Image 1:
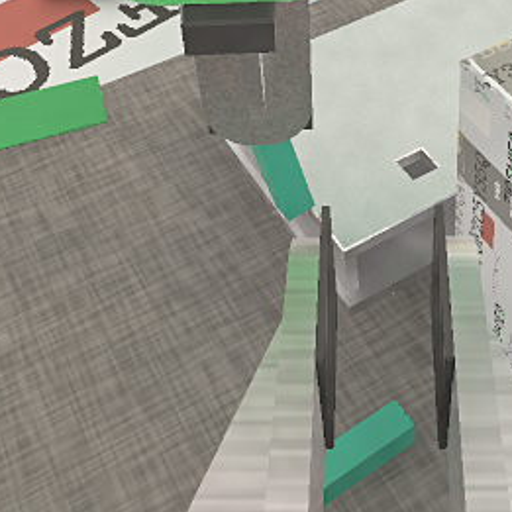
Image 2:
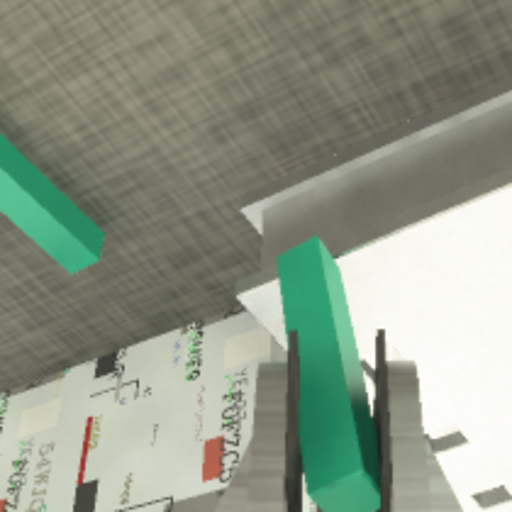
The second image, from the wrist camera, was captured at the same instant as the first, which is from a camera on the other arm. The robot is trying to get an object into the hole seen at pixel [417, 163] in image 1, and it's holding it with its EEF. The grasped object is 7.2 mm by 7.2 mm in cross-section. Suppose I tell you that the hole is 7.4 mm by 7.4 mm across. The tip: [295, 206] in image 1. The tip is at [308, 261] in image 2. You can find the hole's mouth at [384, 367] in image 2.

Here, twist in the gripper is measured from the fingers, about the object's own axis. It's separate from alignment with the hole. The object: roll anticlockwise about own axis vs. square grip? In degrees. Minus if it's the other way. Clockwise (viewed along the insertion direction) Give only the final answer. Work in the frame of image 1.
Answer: 28
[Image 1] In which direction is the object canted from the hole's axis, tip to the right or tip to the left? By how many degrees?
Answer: 11° right
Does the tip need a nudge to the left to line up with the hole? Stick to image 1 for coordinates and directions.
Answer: no
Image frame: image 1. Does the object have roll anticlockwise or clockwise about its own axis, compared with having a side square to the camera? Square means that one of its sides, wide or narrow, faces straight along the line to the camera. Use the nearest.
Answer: anticlockwise
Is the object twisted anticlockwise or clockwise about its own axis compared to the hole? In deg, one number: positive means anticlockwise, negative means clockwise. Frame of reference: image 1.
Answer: -1
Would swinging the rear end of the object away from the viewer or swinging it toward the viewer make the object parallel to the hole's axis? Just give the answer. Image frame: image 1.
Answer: toward
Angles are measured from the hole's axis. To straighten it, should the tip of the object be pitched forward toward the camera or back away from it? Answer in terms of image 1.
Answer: The tip should be pitched back away from the camera.
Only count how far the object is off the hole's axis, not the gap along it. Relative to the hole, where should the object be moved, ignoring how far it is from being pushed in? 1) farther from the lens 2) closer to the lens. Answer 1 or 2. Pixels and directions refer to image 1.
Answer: 1
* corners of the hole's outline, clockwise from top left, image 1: [396, 160], [421, 148], [438, 166], [413, 179]
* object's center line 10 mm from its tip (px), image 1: [283, 175]
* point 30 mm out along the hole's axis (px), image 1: [416, 70]
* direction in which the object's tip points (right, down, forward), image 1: [0.24, 0.78, 0.57]
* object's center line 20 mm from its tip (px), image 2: [322, 343]
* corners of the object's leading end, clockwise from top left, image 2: [275, 255], [316, 233], [339, 266], [299, 287]
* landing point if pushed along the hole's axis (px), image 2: [307, 250]
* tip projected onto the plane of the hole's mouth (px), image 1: [296, 213]
